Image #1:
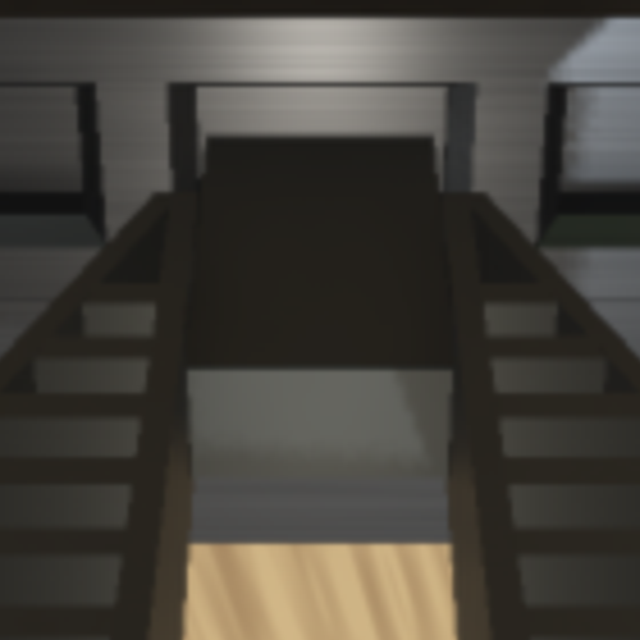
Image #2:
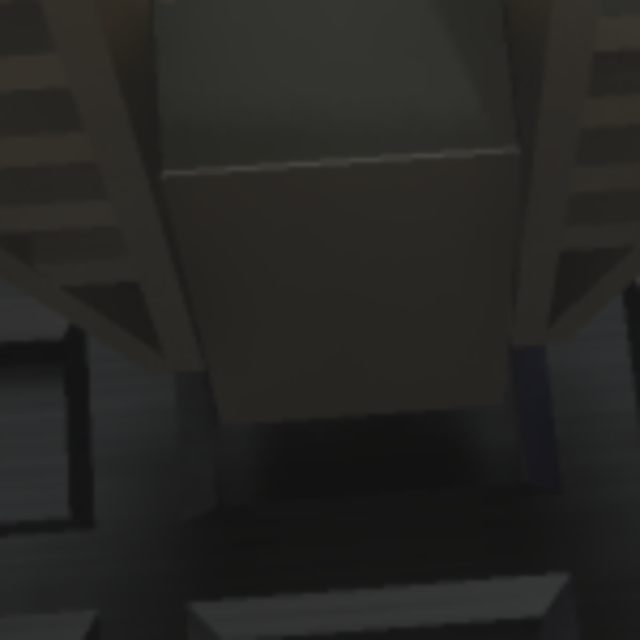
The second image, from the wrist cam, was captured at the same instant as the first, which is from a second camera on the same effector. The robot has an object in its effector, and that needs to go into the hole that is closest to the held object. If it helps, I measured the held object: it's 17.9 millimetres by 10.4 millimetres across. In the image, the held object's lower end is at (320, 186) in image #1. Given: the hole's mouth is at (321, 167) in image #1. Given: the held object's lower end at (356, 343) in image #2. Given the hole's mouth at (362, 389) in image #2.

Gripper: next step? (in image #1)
Move the object 1.1 mm further from the camera. Then guide it straight in.
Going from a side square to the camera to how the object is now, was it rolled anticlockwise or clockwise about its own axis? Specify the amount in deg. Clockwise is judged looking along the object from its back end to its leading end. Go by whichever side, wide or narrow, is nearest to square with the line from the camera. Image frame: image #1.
0°
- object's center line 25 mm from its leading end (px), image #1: (319, 421)
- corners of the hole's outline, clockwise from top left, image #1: (191, 101), (451, 101), (445, 230), (197, 230)
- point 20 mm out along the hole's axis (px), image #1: (321, 341)
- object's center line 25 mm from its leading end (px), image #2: (334, 76)
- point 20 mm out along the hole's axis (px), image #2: (347, 203)
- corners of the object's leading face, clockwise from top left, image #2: (213, 281), (487, 262), (503, 405), (222, 426)
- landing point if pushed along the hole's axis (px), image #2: (359, 374)
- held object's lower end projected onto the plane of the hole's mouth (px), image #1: (320, 156)
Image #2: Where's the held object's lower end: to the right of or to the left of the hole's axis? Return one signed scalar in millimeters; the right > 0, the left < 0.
-0.1
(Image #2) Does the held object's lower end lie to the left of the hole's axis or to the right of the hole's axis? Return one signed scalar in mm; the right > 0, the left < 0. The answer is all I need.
-0.1
